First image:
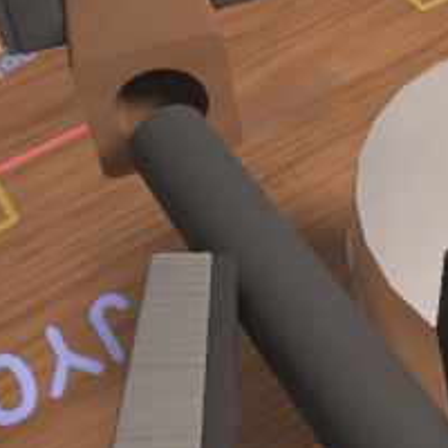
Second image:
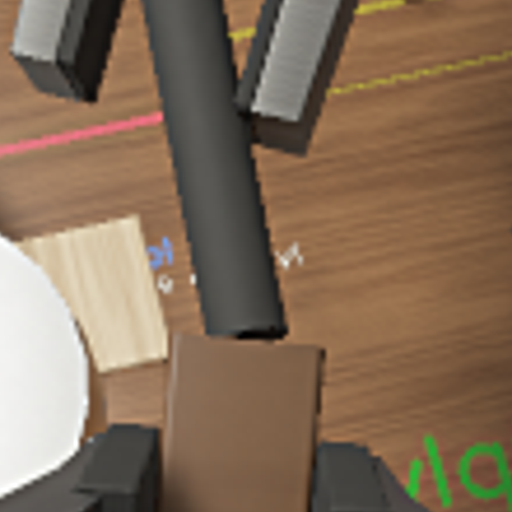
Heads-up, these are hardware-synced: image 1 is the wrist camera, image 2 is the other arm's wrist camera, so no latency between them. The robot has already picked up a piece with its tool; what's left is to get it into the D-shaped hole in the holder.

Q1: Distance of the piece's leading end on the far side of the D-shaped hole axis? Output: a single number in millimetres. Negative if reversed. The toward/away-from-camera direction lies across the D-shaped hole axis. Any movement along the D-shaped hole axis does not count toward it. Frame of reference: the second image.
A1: 3

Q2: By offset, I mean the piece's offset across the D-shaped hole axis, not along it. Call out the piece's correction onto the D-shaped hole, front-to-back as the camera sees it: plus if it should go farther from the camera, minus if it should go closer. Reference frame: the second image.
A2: -3 mm

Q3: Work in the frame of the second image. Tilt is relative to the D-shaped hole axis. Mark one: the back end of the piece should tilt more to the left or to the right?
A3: right

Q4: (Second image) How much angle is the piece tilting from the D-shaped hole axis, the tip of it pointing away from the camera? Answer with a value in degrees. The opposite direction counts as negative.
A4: -1

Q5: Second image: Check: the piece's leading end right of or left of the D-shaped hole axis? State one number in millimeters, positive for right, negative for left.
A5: 0

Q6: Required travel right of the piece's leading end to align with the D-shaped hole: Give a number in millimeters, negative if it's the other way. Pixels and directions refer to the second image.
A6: 0

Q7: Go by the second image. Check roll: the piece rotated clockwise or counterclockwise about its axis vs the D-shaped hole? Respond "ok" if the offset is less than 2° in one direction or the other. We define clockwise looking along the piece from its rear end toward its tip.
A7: Clockwise
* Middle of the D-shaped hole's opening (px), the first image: (161, 108)
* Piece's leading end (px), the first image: (168, 140)
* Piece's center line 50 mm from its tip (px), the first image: (374, 419)
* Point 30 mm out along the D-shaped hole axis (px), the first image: (197, 272)
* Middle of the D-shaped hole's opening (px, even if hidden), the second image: (245, 358)
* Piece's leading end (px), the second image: (248, 340)
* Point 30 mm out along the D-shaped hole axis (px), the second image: (265, 135)
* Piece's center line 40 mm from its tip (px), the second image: (192, 55)
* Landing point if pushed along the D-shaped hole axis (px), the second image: (246, 364)
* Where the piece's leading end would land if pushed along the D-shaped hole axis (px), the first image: (165, 125)
